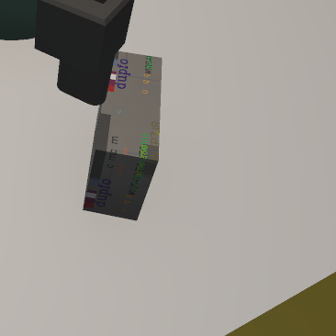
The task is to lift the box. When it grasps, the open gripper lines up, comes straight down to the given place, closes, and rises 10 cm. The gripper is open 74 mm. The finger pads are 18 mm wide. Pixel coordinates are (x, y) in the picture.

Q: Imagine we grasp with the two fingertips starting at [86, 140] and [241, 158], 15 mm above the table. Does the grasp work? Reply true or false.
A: true
